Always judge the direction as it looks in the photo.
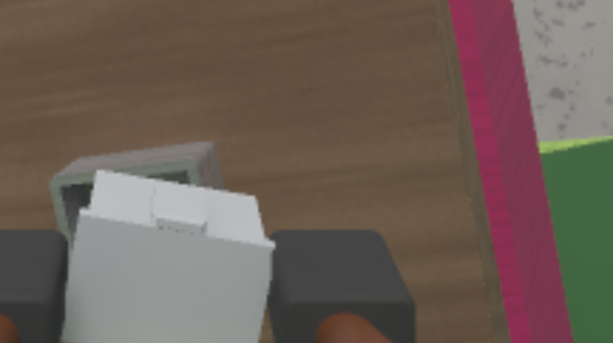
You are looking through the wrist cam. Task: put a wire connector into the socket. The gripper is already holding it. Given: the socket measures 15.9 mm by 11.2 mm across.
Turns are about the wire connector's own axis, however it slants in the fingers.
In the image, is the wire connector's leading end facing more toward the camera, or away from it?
Away

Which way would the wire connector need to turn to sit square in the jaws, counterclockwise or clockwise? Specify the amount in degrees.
10 degrees counterclockwise
